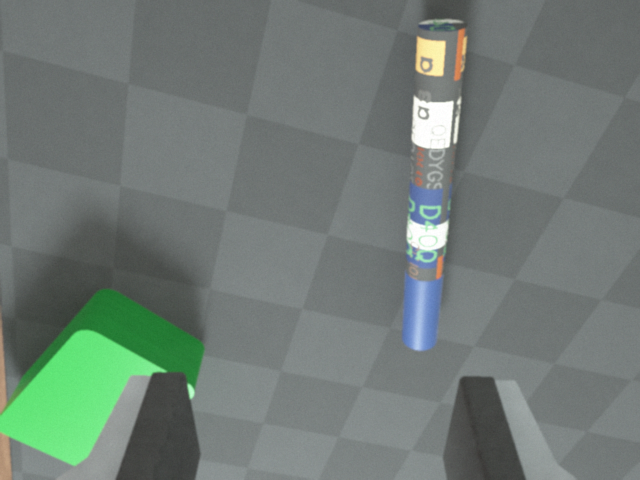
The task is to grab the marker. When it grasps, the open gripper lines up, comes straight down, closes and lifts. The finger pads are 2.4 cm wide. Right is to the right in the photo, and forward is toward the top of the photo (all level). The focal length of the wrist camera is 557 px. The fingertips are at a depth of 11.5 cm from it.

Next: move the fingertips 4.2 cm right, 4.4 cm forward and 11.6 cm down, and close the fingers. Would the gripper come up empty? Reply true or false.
false

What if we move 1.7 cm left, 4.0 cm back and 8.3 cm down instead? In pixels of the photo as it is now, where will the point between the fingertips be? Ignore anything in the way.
[276, 301]
